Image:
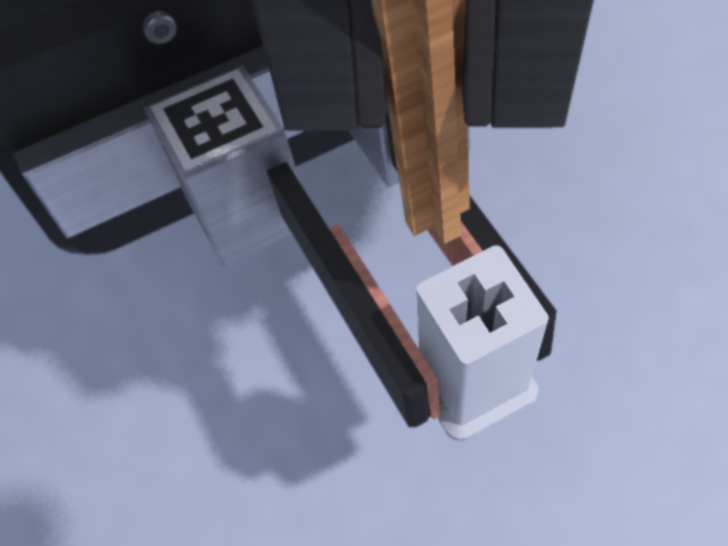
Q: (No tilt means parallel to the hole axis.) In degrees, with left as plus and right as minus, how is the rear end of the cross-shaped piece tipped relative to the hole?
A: +3°
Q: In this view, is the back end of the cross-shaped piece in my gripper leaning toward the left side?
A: Yes
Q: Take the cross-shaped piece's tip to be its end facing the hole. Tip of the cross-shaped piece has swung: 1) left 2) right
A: 2
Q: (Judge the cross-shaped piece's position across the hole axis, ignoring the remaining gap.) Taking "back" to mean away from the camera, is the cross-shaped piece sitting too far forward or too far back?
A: too far back
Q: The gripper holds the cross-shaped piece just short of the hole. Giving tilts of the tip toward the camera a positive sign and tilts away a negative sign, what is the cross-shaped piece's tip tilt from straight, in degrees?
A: -2°
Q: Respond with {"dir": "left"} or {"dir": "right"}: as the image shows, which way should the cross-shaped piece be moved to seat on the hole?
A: {"dir": "right"}
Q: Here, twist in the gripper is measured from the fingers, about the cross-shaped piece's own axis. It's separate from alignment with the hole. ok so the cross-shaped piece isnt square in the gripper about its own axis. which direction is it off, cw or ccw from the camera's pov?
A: ccw
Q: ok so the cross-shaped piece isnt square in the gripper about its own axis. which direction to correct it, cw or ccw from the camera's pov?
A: cw
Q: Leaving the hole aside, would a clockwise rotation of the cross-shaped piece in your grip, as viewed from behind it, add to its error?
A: No
